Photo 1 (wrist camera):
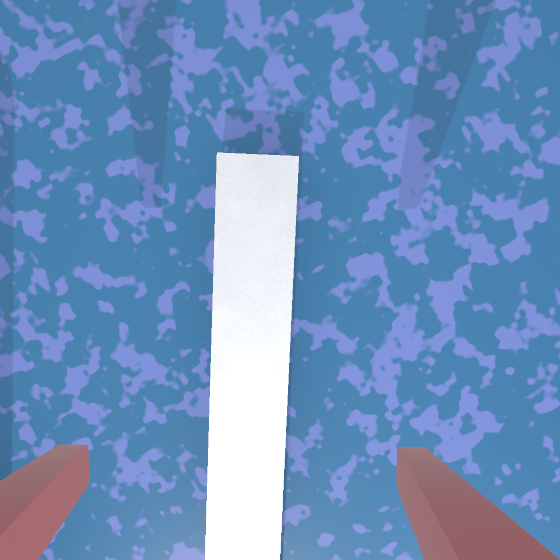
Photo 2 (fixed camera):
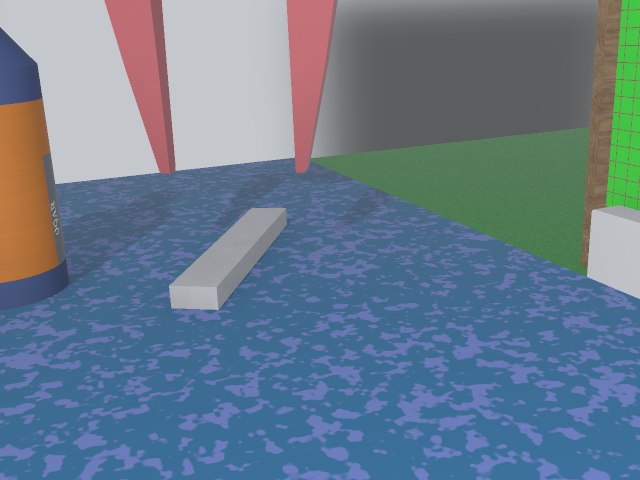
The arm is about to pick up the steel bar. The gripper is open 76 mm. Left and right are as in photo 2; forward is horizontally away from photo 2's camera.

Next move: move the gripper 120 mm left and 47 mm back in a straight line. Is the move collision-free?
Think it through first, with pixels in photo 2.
Path of the gripper's tip: (234, 171) to (0, 197)
Height above the table: 55 mm to 55 mm
After 48 mm, a finger hits the bottle at (32, 63).
Answer: No
